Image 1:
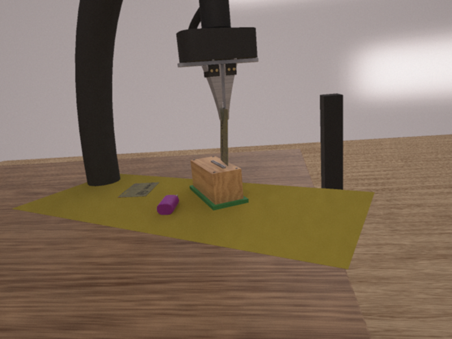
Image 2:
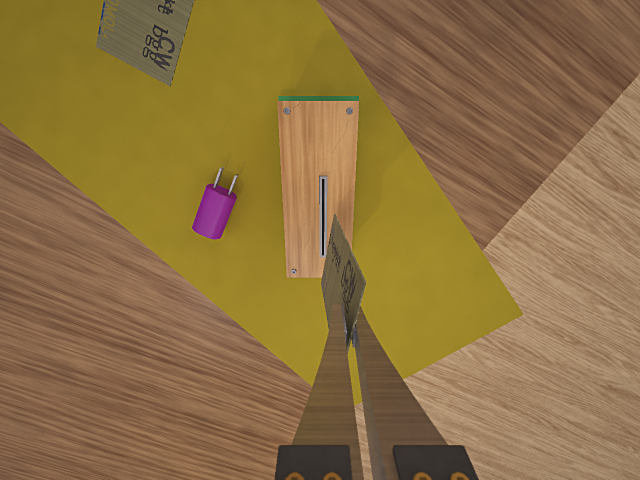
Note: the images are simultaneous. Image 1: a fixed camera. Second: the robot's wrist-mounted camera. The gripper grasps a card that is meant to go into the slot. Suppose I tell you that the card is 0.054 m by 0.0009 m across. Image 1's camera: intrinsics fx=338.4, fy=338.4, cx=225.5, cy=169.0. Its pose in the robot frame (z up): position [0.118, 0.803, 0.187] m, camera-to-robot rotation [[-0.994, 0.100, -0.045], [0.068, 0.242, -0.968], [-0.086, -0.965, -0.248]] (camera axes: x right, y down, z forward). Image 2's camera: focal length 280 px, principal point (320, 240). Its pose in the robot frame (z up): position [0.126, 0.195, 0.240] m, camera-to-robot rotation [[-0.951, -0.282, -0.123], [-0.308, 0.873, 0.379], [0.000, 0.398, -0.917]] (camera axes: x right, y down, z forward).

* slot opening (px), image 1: (217, 163)
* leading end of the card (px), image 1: (224, 162)
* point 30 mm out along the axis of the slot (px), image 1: (216, 145)
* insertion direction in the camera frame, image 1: [0.09, 0.97, 0.25]
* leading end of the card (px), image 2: (327, 250)
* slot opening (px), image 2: (323, 219)
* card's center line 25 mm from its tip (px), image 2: (332, 267)
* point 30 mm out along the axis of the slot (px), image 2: (323, 236)
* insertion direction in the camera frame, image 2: [0.00, -0.40, 0.92]
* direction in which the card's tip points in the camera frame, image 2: [-0.09, -0.39, 0.92]
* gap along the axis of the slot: 4.2 mm
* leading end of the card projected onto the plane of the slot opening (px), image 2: (327, 247)
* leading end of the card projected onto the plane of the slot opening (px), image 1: (224, 165)
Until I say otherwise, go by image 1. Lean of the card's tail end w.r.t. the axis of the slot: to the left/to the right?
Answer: right
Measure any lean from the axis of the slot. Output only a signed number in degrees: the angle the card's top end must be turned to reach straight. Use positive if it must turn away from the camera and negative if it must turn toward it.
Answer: -2.1
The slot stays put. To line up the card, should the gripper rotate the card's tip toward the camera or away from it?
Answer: Rotate the tip 2.1° away from the camera.
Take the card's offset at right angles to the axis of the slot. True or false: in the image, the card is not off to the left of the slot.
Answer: True
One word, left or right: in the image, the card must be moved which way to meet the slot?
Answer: left
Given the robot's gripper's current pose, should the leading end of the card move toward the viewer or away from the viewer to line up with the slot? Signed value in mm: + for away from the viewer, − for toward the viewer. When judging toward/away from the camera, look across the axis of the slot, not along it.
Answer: 19.0
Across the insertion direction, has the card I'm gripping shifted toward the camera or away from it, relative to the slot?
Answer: It has shifted toward the camera.
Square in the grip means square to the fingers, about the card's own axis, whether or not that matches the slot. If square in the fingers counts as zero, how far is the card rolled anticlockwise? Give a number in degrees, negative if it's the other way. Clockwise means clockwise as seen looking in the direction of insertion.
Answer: -9.3
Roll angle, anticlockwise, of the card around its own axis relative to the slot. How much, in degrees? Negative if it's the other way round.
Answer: -9.3
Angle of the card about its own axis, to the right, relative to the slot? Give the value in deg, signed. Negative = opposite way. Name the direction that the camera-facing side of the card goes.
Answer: -9.3
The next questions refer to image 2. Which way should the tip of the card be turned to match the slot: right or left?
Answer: Right
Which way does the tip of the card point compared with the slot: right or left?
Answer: Left
